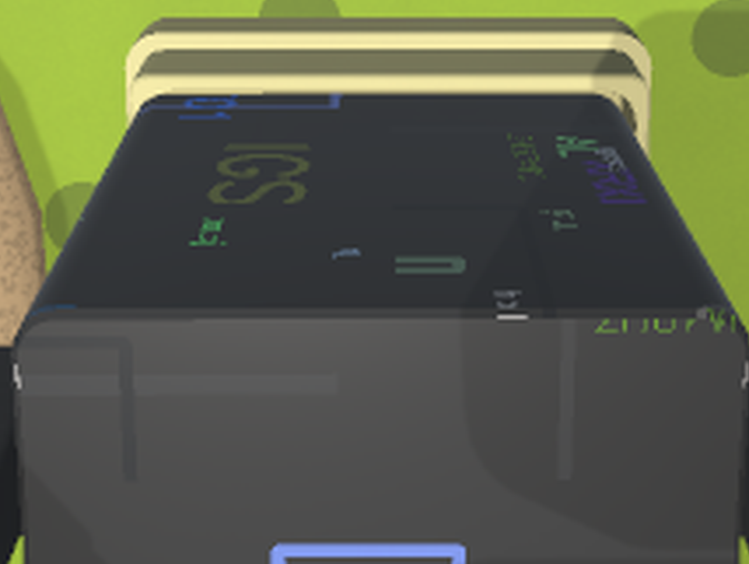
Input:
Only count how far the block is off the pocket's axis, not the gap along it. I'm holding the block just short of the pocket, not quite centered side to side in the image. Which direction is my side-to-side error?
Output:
Leftward.
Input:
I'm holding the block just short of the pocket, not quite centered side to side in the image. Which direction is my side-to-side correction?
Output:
Rightward.
